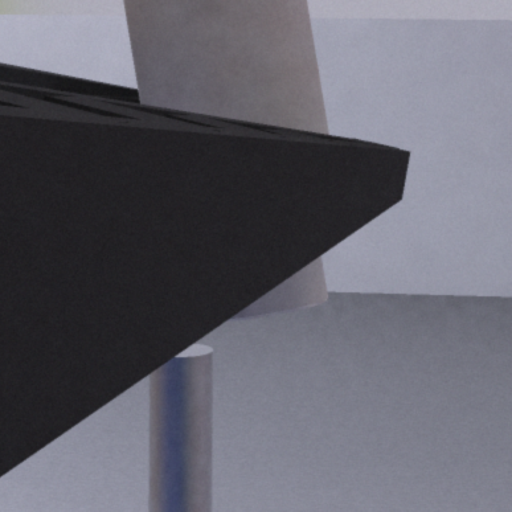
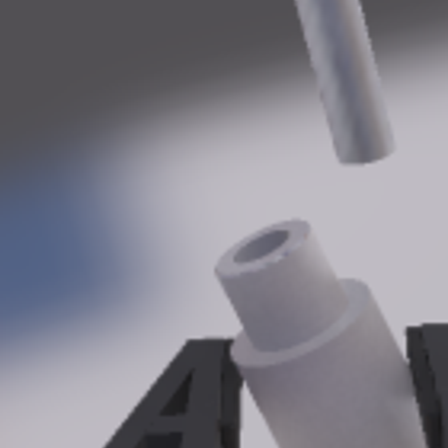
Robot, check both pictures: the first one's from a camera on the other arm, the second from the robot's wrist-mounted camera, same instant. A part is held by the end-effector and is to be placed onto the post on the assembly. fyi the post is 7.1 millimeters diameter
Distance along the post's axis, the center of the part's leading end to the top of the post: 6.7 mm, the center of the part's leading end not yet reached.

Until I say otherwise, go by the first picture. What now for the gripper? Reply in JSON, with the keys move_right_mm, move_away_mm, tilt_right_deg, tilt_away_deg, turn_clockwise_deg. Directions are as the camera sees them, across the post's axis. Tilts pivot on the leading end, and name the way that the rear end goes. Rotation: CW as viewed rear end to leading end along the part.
{"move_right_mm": -9.1, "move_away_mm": 12.3, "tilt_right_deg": 10, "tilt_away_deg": -6, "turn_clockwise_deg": 0}
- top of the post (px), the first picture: (181, 350)
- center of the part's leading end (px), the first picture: (267, 310)
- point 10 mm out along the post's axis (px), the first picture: (181, 261)
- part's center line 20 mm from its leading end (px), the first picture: (235, 117)
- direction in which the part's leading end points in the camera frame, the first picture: [0.16, 0.99, -0.01]
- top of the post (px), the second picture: (366, 153)
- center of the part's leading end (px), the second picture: (261, 246)
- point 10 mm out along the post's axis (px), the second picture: (386, 230)
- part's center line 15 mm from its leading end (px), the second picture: (316, 354)
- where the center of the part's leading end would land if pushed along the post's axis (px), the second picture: (246, 194)
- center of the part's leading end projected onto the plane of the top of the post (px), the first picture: (266, 375)
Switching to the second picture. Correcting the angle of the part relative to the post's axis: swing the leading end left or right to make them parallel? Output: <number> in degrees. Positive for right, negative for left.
11
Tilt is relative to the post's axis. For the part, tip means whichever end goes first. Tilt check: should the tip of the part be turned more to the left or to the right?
right
